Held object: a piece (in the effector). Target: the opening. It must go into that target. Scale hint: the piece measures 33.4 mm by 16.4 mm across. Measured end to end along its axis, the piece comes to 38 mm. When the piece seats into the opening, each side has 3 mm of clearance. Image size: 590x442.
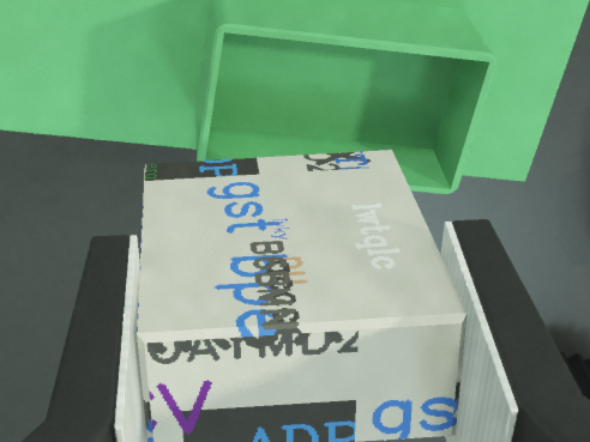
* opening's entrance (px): (343, 115)
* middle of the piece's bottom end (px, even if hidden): (269, 206)
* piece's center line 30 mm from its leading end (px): (294, 341)
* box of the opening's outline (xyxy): [204, 32, 489, 189]
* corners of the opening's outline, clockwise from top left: (224, 32), (489, 61), (450, 189), (204, 165)
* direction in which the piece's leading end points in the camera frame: [-0.05, -0.46, 0.89]
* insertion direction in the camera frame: [-0.03, -0.52, 0.85]
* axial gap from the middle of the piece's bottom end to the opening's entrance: 15.6 mm
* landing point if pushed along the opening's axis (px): (261, 150)
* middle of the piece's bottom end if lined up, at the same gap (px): (360, 169)

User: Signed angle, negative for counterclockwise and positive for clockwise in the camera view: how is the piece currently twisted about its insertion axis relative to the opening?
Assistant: -10°

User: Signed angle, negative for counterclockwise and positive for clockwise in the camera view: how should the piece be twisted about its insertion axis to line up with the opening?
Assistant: 10°

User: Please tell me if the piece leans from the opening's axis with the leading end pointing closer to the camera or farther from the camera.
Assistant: farther

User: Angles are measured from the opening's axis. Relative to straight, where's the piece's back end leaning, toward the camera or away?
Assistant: It's leaning toward the camera.

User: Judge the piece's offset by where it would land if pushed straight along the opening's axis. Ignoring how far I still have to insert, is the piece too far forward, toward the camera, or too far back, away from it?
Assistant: It's too far back.

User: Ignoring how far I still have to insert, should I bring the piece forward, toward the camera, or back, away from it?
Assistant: I should bring it forward.

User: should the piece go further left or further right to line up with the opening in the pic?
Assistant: further right

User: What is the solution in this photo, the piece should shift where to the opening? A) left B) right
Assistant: B

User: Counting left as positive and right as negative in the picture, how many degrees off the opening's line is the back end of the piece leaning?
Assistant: -2°

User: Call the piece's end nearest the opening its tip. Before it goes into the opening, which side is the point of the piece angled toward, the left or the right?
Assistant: It's angled toward the left.
